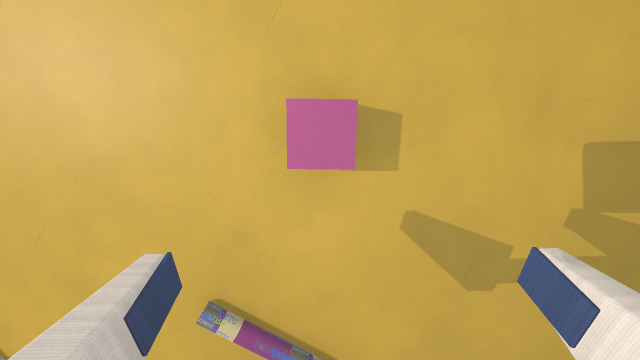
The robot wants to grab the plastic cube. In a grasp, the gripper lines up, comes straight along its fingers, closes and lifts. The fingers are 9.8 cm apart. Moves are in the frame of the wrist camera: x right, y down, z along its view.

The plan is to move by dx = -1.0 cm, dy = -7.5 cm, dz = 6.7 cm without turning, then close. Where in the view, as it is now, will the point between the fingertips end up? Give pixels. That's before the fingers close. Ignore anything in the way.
[317, 83]

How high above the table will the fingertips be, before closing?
2.9 cm

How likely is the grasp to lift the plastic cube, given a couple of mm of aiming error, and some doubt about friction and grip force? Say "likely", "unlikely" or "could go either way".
could go either way
